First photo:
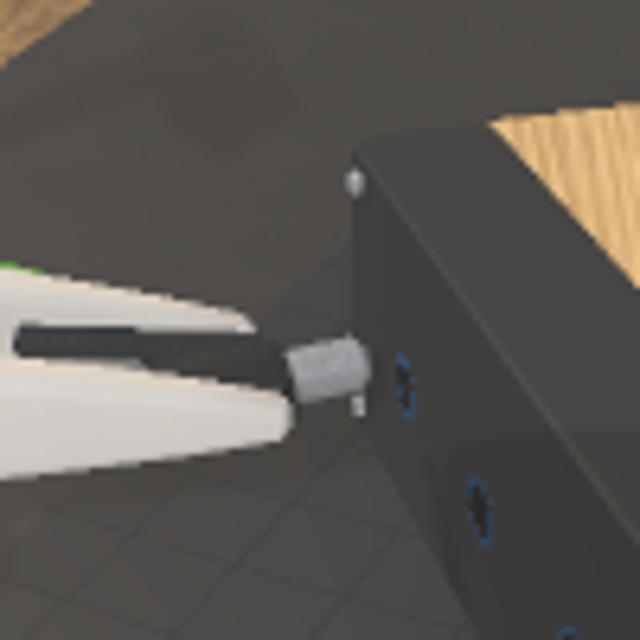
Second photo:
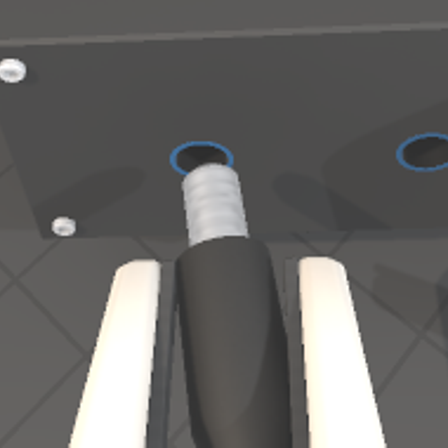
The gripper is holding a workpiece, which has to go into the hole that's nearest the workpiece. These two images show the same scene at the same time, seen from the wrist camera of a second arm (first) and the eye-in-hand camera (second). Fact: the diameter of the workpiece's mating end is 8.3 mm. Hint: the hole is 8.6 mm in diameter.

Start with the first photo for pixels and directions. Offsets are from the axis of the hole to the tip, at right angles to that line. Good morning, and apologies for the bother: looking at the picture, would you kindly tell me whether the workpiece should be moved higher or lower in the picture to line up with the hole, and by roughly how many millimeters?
Lower, by 5 mm
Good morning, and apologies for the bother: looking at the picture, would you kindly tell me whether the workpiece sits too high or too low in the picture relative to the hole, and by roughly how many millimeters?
Too high, by 5 mm
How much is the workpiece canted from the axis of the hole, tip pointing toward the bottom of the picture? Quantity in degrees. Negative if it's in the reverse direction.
-4
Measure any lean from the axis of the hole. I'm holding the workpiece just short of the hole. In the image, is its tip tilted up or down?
Up
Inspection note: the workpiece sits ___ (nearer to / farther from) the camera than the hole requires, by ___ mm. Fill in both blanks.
Nearer to, 6 mm
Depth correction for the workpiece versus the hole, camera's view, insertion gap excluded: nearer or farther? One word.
farther
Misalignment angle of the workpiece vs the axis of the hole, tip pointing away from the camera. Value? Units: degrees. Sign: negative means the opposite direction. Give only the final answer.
+7
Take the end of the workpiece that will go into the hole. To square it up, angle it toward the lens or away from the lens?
Toward the lens
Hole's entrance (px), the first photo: [405, 387]
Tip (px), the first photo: [363, 360]
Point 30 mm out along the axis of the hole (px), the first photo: [222, 417]
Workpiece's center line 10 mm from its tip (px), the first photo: [304, 375]
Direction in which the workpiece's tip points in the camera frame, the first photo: [0.86, -0.21, 0.45]
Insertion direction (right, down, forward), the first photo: [0.93, -0.15, 0.34]
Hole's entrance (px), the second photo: [201, 159]
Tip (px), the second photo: [209, 174]
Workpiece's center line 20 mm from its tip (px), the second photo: [228, 304]
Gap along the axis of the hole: 7 mm
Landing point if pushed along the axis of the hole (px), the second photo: [210, 132]
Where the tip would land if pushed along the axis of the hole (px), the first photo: [408, 353]
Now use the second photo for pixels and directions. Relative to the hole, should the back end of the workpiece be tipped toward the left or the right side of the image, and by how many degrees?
Toward the left side, 8 degrees
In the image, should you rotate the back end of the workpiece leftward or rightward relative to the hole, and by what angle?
Leftward, 8°
